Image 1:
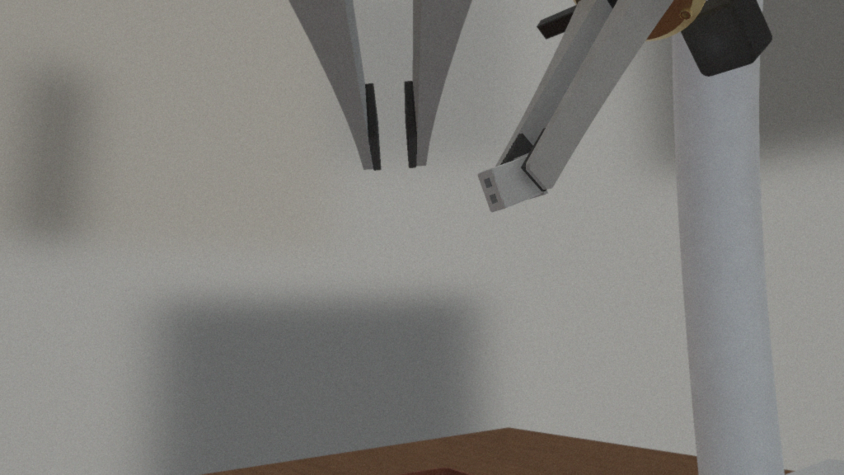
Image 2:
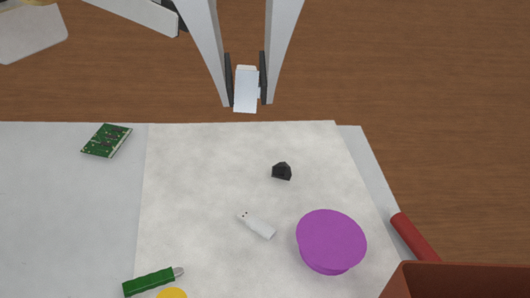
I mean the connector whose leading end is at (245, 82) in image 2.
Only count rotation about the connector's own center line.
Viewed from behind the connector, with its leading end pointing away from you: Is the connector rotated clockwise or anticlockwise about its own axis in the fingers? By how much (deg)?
clockwise, 8°

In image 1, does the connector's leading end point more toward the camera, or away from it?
toward
